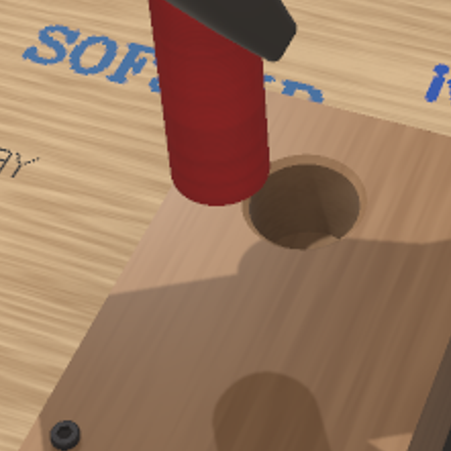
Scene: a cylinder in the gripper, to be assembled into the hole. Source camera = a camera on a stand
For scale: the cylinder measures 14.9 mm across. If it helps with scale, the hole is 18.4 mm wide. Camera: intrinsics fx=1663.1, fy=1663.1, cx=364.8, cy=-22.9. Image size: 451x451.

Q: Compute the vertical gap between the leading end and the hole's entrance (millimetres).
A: 22.0
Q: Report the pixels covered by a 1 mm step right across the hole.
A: 6.1
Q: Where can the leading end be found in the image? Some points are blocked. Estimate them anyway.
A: (221, 173)
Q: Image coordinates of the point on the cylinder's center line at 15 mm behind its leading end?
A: (214, 103)
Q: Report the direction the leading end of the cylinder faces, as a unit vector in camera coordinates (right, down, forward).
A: [0.01, 0.75, 0.67]
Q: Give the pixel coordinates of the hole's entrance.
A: (304, 201)
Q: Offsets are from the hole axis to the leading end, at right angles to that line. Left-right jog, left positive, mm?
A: -12.7 mm
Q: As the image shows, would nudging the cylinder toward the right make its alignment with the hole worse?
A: No
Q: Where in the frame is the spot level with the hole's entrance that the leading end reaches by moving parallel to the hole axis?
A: (230, 265)
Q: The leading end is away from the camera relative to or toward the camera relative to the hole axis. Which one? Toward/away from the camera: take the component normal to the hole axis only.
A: Toward
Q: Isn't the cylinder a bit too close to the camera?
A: Yes
